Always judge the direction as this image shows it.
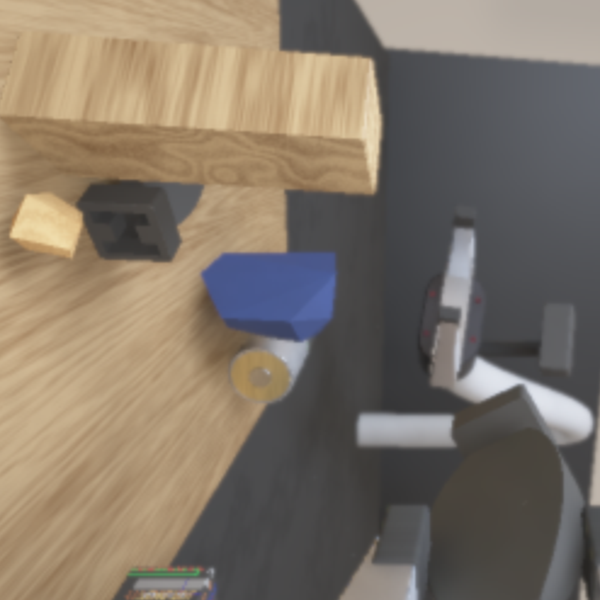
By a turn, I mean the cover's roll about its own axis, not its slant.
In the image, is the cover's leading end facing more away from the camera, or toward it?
Away

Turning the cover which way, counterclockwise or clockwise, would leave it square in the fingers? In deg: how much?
Clockwise, 27°
